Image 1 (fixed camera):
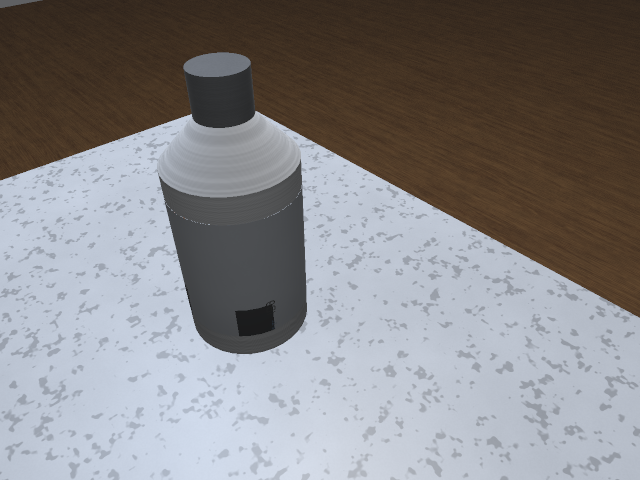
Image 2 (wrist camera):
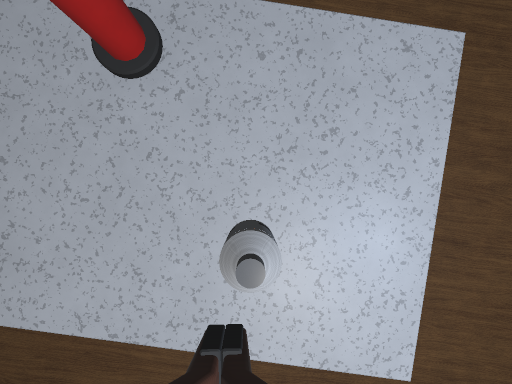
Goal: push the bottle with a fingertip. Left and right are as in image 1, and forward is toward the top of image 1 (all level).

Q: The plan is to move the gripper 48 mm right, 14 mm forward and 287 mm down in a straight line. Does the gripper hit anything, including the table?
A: Yes.
